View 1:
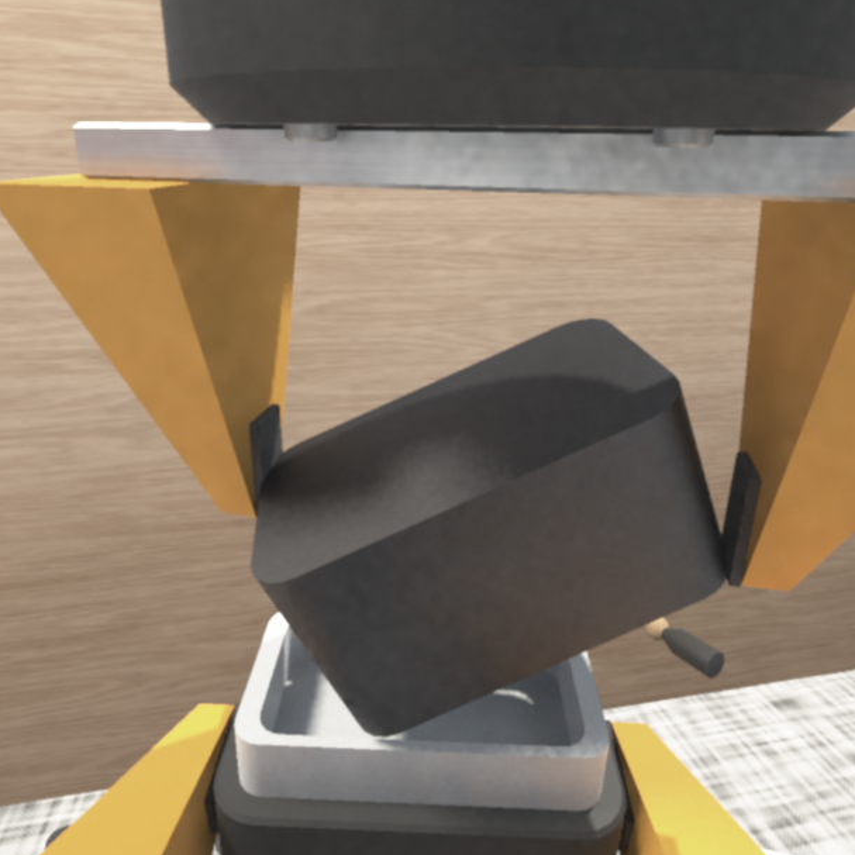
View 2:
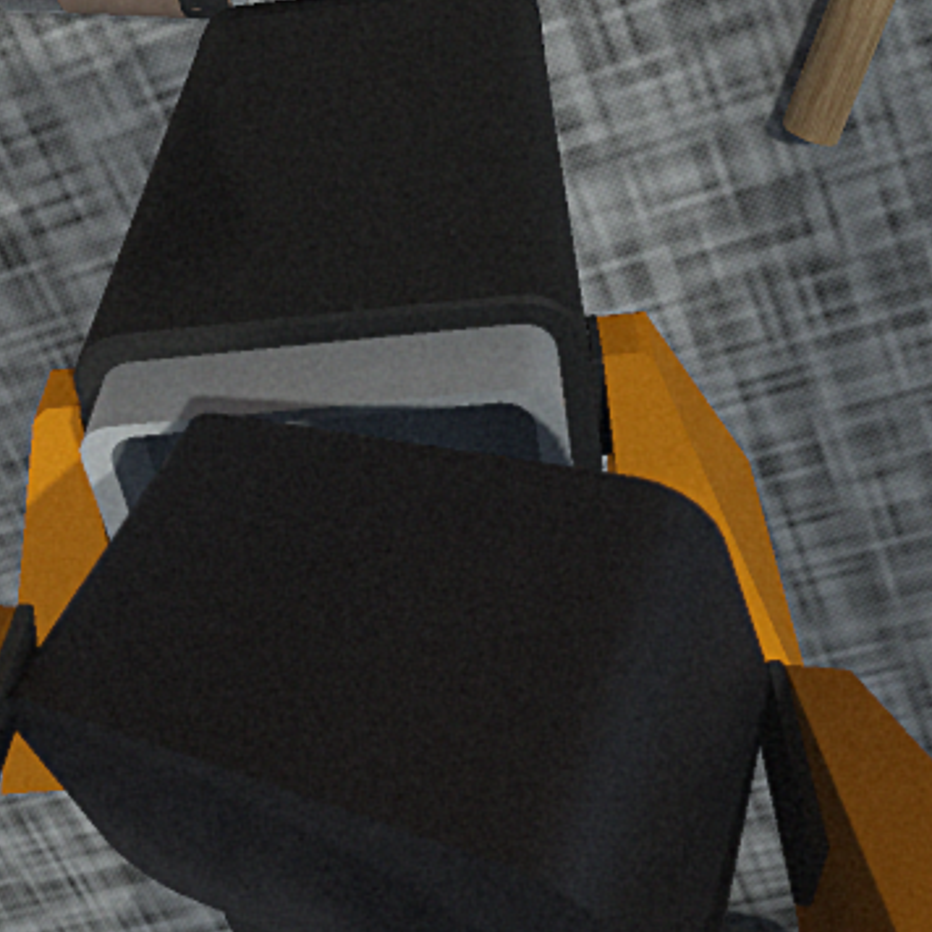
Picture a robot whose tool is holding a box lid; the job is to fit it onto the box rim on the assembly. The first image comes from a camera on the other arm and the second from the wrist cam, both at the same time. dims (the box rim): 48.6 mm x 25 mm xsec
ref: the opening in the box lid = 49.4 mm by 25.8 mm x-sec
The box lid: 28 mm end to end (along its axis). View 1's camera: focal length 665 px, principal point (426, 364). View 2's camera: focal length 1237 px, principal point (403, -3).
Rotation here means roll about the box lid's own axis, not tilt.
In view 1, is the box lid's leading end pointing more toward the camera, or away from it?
Away
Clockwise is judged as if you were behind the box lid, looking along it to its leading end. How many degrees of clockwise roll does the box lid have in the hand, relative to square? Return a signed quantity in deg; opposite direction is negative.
-23
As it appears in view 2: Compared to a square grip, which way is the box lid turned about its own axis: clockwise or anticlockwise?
Anticlockwise
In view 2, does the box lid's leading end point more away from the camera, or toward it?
Away
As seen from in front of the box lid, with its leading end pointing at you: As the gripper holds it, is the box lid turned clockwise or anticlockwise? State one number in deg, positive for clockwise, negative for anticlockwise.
+23
